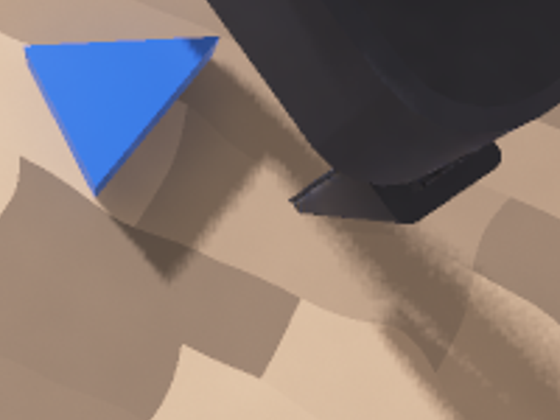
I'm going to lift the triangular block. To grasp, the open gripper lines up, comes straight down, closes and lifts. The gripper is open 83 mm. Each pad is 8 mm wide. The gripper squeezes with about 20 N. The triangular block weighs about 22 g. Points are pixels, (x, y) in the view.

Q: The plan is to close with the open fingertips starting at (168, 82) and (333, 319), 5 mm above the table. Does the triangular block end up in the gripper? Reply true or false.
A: false
